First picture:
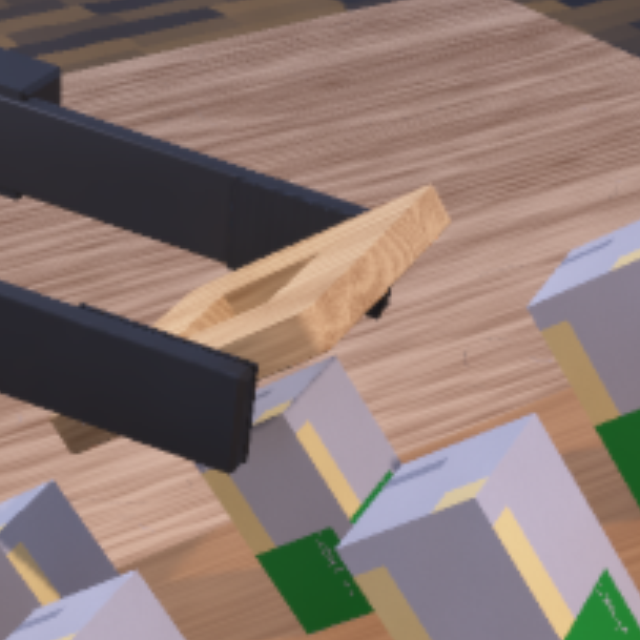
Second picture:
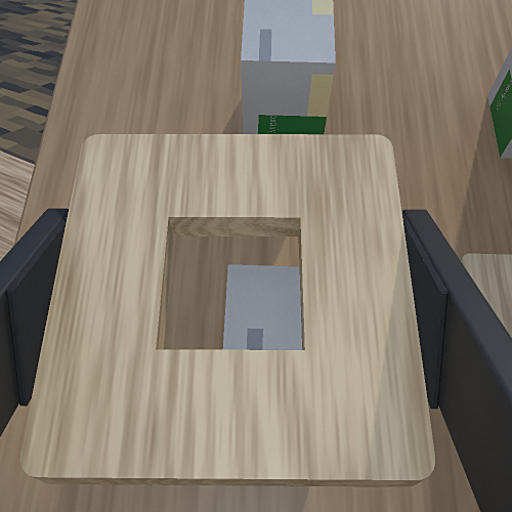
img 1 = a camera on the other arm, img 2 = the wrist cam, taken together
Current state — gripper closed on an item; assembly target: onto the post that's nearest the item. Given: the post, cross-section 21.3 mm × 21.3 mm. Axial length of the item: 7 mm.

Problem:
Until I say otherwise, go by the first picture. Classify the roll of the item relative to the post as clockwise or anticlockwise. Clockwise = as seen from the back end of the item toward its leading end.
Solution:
anticlockwise

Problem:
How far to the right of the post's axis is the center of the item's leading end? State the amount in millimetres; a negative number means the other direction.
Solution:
+6.7

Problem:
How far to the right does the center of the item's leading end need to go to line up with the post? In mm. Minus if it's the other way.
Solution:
-6.7

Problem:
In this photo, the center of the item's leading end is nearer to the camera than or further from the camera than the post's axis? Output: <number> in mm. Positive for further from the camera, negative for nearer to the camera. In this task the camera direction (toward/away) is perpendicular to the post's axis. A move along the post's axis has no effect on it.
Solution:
+6.0

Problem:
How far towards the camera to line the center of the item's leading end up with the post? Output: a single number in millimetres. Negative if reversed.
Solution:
+6.0

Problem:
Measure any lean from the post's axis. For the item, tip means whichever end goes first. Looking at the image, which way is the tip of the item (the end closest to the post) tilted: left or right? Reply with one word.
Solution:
left
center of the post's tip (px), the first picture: (261, 403)
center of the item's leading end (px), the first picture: (265, 335)
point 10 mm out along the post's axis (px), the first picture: (229, 352)
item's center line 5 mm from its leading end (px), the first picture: (250, 309)
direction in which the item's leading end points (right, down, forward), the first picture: [0.45, 0.80, 0.39]
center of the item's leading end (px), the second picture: (234, 296)
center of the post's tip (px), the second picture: (285, 323)
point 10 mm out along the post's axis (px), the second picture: (287, 305)
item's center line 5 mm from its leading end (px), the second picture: (233, 284)
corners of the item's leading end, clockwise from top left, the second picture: (92, 156), (385, 156), (427, 487), (32, 484)
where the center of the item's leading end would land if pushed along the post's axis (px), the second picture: (235, 312)
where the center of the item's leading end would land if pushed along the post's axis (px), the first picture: (291, 376)

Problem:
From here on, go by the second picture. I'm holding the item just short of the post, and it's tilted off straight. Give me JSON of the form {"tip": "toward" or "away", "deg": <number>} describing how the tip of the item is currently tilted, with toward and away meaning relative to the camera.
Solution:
{"tip": "toward", "deg": 1.9}

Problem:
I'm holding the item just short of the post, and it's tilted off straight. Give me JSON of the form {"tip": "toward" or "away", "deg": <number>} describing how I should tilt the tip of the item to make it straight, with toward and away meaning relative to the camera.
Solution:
{"tip": "away", "deg": 1.9}
